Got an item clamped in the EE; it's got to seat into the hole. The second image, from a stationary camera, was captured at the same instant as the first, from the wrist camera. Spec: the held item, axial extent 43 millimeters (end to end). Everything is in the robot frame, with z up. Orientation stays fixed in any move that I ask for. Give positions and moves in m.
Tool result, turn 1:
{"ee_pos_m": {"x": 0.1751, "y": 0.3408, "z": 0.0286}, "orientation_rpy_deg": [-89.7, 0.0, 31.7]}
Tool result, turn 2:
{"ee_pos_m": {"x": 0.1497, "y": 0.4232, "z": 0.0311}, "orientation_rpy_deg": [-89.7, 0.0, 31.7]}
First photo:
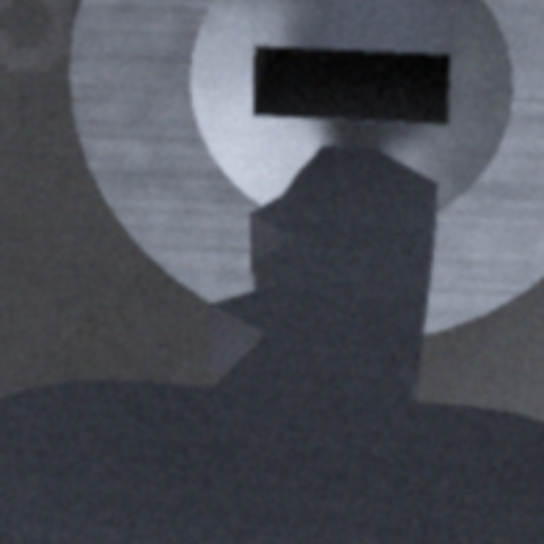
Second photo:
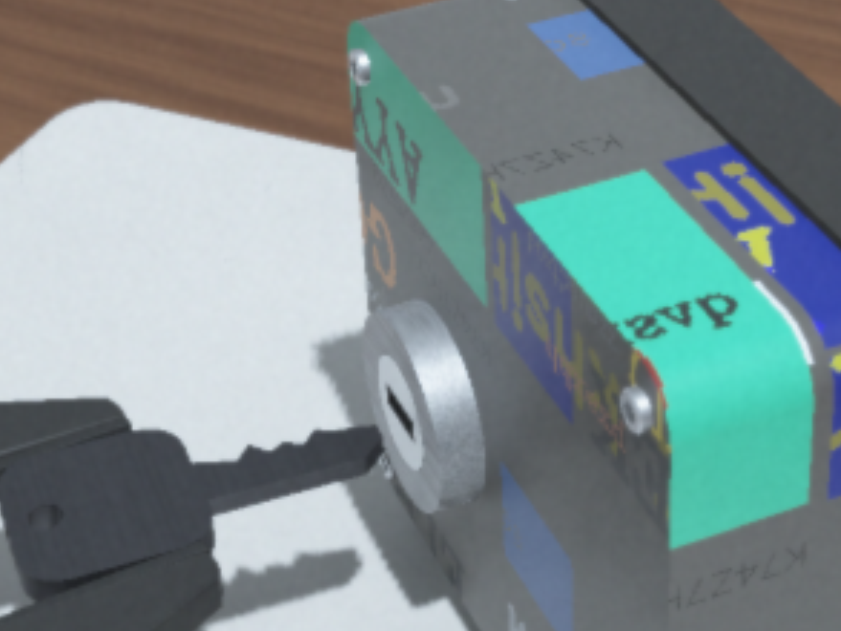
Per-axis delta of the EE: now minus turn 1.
{"x": -0.0254, "y": 0.0824, "z": 0.0025}

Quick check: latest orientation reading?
[-89.7, 0.0, 31.7]

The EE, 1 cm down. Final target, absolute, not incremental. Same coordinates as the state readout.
{"x": 0.1497, "y": 0.4232, "z": 0.0211}
